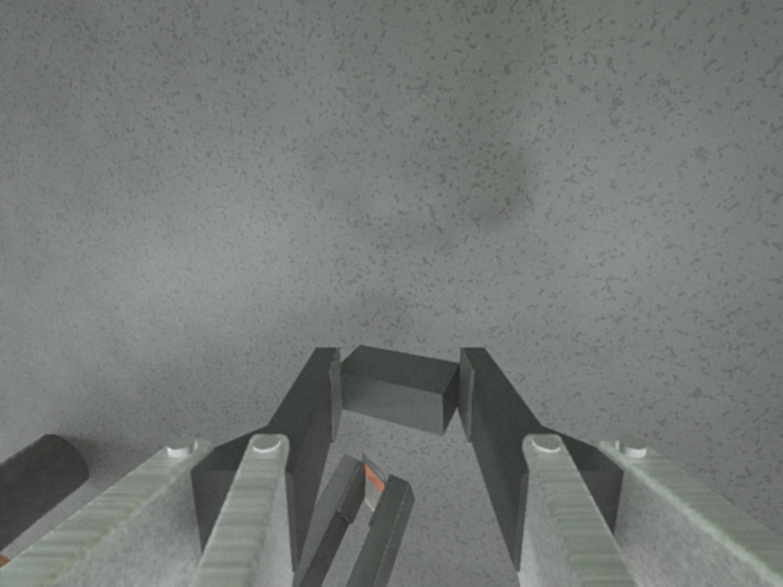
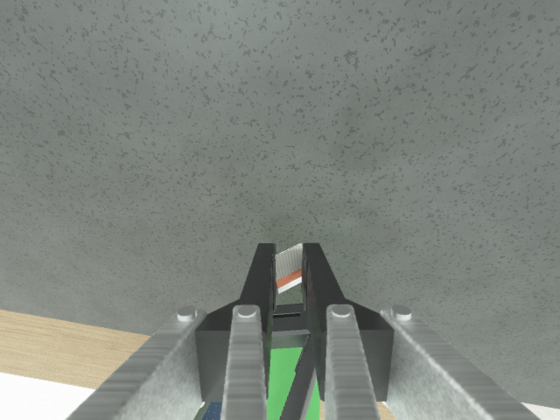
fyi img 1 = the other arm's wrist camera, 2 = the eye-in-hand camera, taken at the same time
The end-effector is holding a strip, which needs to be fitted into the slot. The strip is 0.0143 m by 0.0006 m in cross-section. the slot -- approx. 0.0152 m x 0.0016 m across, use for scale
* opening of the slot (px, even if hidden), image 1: (386, 402)
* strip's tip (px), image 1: (373, 463)
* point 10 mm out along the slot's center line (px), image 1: (388, 426)
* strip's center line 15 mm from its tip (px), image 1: (375, 494)
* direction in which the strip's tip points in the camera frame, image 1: [-0.03, -0.93, -0.36]
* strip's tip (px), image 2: (292, 286)
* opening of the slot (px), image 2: (285, 315)
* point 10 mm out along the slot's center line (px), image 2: (282, 305)
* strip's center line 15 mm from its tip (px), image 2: (289, 266)
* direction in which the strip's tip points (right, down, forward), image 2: [0.12, 0.74, 0.66]
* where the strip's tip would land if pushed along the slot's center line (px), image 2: (298, 317)
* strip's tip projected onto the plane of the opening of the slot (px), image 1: (366, 400)

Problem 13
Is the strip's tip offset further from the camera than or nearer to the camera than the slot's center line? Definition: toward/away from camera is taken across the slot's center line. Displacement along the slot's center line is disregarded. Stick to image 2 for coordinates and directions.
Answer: nearer

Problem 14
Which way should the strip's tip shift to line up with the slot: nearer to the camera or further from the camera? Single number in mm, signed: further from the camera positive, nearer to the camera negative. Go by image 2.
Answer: 2.8

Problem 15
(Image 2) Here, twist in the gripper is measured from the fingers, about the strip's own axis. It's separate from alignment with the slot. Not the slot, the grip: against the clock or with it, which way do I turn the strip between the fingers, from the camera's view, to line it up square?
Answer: with

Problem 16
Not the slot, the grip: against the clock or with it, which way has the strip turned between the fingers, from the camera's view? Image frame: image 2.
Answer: against

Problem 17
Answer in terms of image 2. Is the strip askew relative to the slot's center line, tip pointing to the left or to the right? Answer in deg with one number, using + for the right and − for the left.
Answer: -1

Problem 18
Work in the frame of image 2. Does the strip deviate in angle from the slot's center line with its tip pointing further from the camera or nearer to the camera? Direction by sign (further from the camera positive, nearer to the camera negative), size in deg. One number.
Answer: 2

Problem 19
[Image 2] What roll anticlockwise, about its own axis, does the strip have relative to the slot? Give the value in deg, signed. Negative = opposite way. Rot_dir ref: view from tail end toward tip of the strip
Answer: 27

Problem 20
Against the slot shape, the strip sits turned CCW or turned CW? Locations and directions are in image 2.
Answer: CCW

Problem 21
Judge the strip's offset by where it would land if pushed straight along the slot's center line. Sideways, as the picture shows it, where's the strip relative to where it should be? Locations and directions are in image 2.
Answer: Too far right

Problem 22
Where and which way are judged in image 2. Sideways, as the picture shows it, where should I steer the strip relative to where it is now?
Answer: Further left
